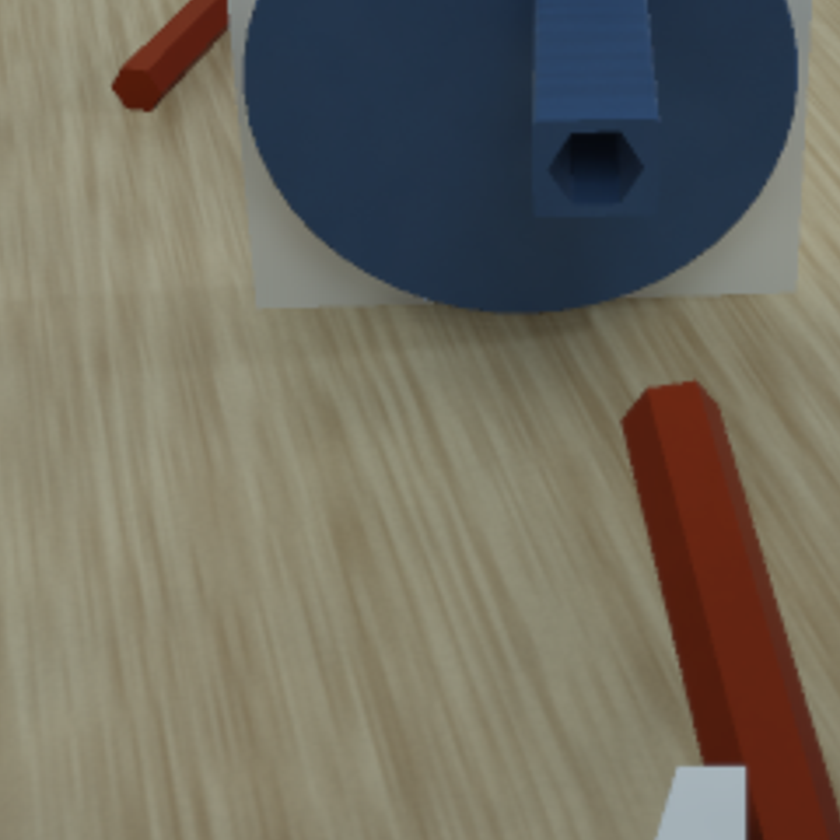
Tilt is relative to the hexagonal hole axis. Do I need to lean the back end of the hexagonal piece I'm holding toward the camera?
Yes.

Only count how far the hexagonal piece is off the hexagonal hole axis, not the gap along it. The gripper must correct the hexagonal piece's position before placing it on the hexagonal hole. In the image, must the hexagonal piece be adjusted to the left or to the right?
To the left

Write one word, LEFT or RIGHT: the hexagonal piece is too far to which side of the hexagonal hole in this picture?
RIGHT

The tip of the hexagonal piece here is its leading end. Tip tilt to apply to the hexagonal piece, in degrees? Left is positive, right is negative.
-8°

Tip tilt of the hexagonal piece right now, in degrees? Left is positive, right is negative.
+8°

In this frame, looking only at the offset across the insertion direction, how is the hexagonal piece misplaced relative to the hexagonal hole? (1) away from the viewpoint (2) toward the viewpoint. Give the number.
1
